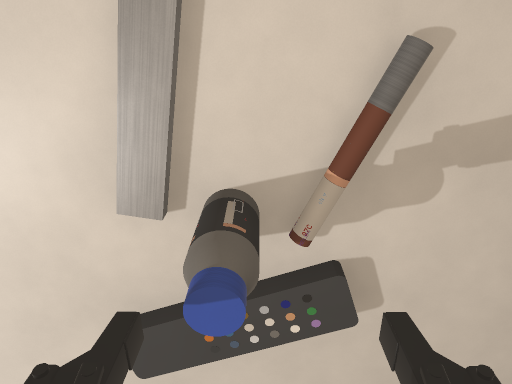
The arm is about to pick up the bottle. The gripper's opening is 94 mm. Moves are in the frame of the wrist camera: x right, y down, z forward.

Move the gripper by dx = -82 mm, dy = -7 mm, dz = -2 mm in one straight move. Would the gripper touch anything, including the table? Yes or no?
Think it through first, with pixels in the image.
Path of the gripper's tip: (260, 325) to (50, 309)
Height above the table: 113 mm to 113 mm
Nothing is in the way.
Answer: No

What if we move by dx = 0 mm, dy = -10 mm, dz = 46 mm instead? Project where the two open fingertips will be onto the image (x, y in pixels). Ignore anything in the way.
(170, 272) and (349, 272)

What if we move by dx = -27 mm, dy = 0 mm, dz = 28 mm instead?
(104, 302) and (302, 302)
